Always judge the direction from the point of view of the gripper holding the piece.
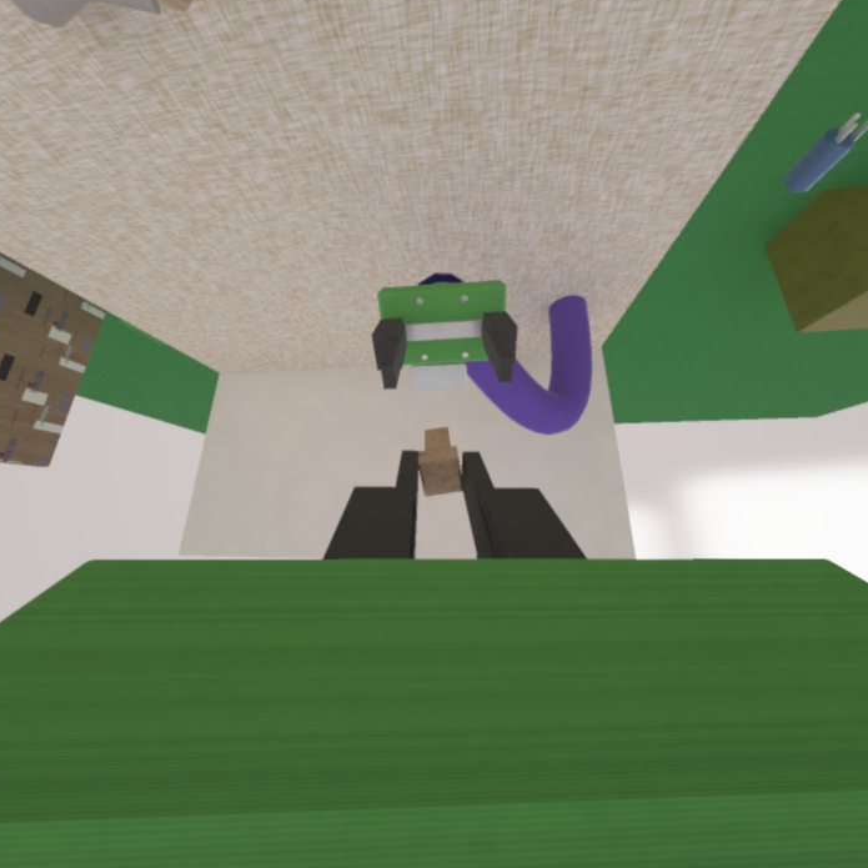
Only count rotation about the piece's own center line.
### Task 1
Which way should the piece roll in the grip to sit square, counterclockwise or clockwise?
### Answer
Clockwise
